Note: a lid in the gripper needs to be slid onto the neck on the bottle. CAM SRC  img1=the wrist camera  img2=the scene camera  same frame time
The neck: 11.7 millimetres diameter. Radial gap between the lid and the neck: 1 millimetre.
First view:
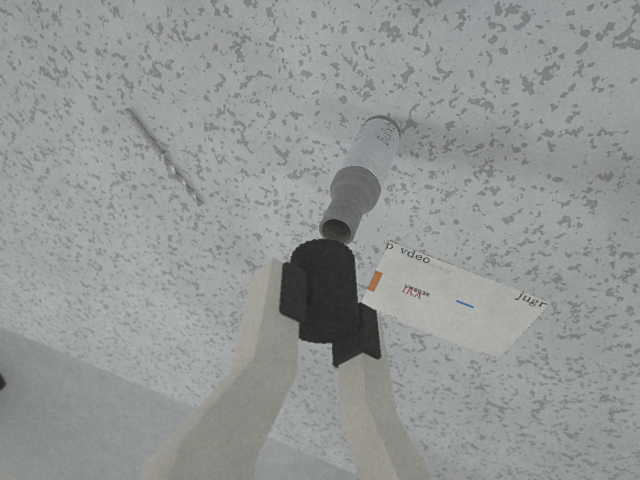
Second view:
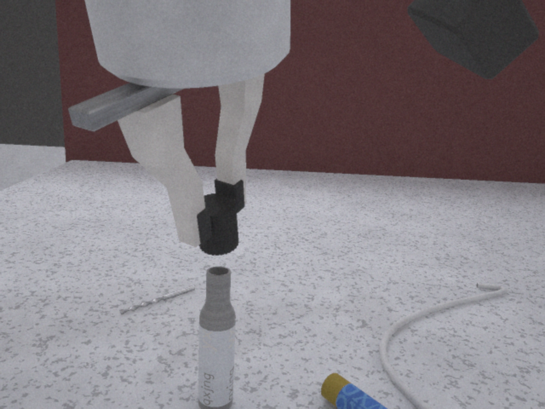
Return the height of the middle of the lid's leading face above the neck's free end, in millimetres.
14 mm
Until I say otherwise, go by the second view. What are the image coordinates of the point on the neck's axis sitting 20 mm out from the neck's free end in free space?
[219, 231]
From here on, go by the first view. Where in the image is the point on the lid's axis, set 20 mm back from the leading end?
[322, 319]
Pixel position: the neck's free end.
[336, 231]
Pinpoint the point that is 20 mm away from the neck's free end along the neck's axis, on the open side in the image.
[317, 273]
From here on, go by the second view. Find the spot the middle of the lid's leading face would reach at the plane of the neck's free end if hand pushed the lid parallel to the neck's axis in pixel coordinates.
[218, 270]
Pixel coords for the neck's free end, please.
[218, 270]
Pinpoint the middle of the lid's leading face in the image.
[218, 242]
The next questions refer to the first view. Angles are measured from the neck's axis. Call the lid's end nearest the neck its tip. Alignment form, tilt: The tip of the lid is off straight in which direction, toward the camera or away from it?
The tip is off straight by 2° toward the camera.
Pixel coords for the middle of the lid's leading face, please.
[322, 260]
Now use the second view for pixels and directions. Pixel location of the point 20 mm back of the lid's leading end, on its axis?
[215, 207]
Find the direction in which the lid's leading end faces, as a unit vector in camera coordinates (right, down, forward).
[0.02, 0.83, 0.55]
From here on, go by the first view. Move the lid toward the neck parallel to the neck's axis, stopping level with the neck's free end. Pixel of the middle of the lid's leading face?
[335, 232]
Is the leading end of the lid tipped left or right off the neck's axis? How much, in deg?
left, 19 degrees
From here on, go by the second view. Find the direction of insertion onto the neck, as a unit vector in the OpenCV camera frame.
[-0.05, 0.96, 0.27]
